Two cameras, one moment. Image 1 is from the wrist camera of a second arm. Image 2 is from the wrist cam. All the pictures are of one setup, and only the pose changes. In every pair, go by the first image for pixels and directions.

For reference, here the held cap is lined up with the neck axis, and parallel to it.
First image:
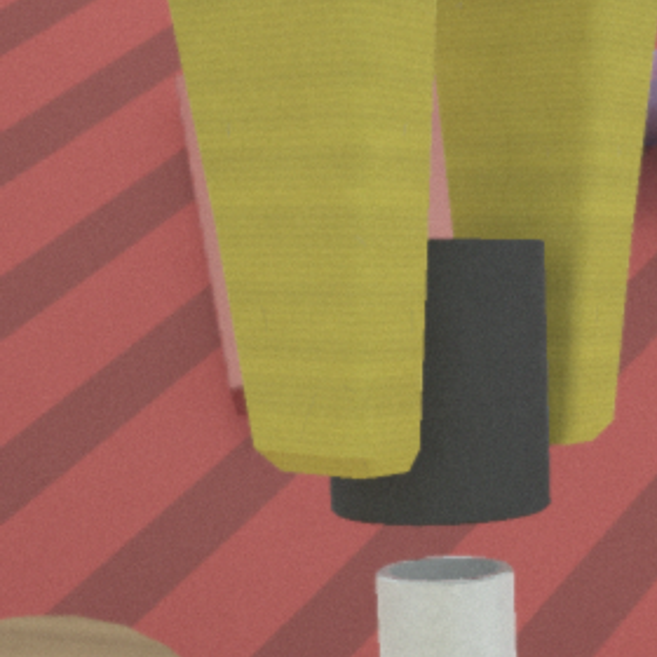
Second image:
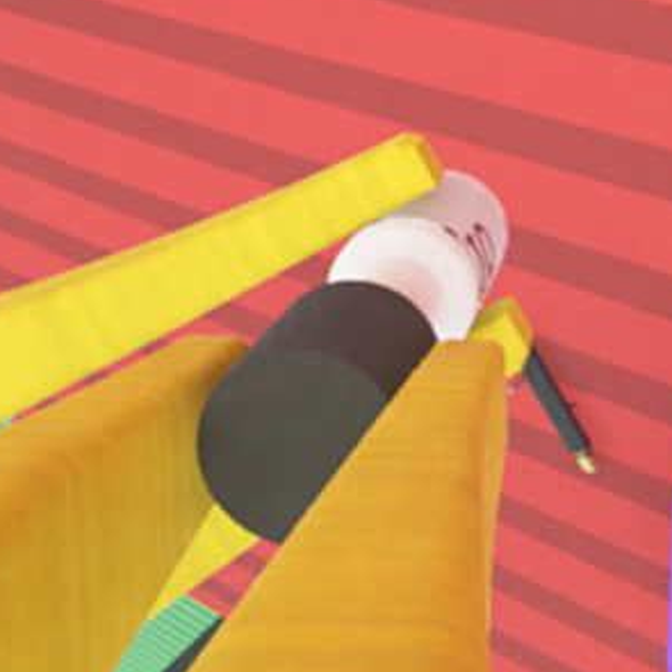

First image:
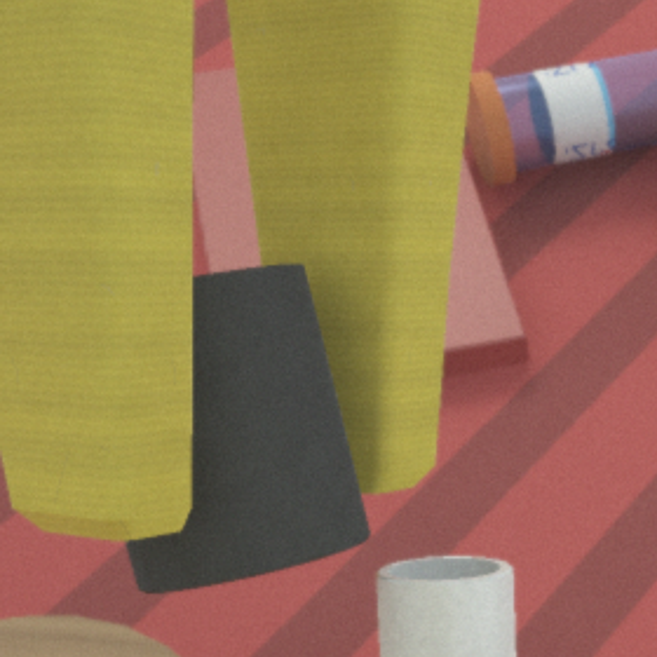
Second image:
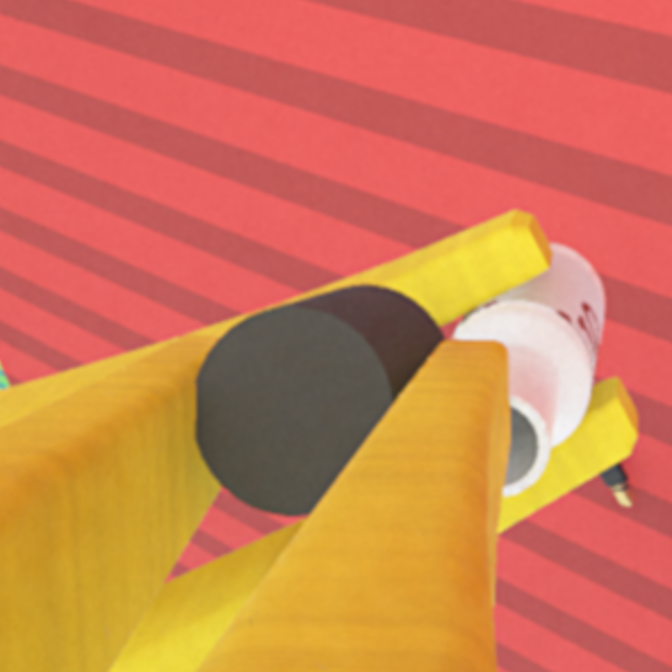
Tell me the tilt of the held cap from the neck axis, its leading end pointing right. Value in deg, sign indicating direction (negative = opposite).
10.7
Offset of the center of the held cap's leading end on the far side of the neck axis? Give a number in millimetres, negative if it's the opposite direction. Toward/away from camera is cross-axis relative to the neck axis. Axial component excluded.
-3

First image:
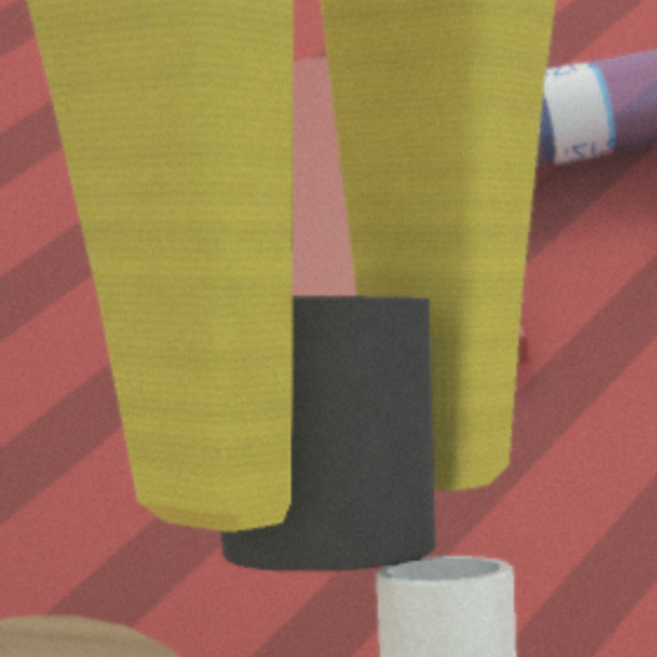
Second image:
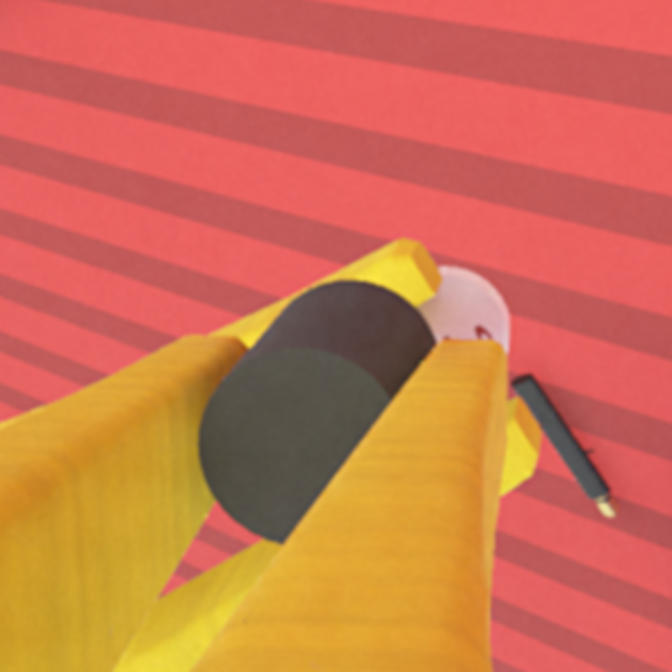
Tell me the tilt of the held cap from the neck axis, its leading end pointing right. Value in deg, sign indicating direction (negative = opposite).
-0.6
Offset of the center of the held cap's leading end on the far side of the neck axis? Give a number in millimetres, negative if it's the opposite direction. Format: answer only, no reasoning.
8

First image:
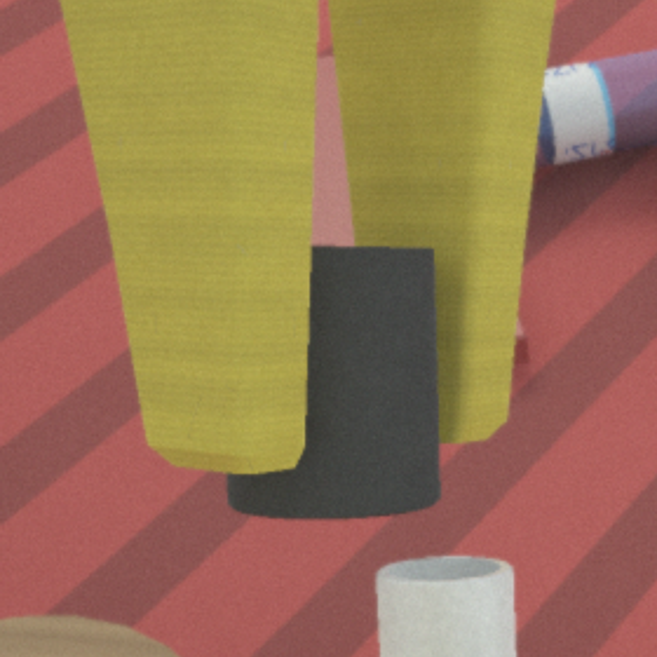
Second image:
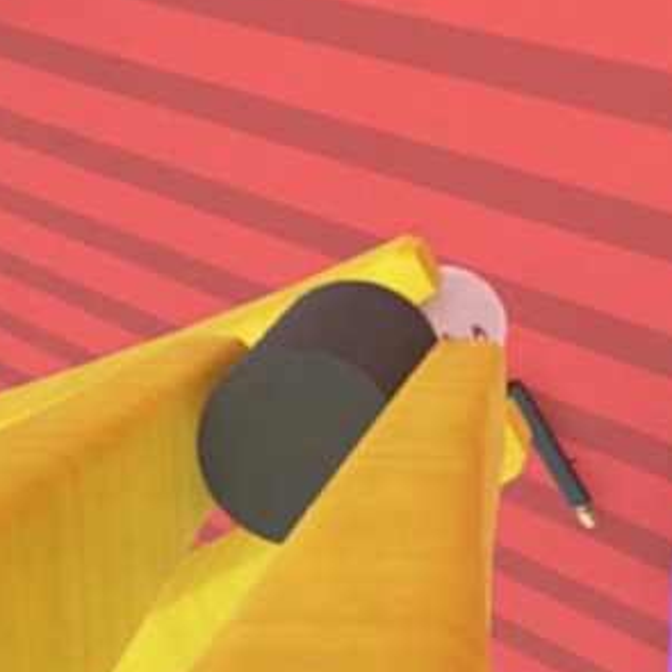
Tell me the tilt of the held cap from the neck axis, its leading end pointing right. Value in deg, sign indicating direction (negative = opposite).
-0.6
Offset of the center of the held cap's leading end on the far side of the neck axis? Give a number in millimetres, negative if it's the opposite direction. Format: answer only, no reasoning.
9
